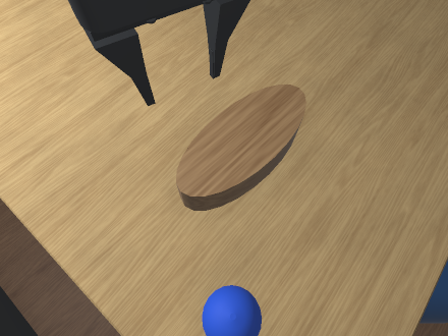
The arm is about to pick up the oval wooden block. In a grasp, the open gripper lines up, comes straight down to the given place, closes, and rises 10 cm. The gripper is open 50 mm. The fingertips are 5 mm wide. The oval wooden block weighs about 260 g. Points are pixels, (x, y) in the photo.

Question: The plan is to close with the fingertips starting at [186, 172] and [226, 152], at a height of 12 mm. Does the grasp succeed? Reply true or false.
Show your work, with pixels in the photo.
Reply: Way in: a finger hits the oval wooden block at [228, 141].
Answer: false
